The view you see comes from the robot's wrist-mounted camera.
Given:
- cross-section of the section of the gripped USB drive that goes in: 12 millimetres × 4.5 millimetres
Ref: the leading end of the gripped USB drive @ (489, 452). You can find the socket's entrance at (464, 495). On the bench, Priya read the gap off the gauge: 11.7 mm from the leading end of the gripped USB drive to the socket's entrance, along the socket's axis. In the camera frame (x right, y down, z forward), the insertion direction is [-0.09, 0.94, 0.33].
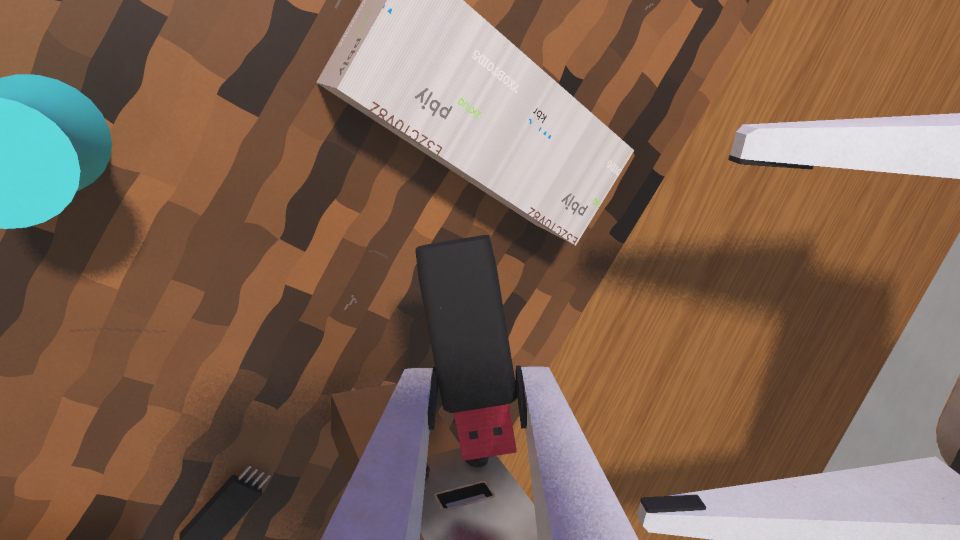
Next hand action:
Tilt the gripped USB drive's back end 15° to the right and 9° toward the viewer, pivoting on its tip. Twist it 25° anticlockwise, as seen from its back end. Shift the gripped USB drive 4 mm to the left and 1 mm toward the viewer. Then slide it straight in.
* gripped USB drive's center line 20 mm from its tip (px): (474, 367)
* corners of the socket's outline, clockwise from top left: (435, 494), (484, 482), (493, 495), (444, 509)
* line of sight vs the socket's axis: 49°
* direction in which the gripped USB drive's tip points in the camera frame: [0.16, 0.97, 0.17]
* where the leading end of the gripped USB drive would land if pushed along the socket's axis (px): (484, 495)
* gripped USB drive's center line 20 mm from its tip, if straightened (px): (498, 372)
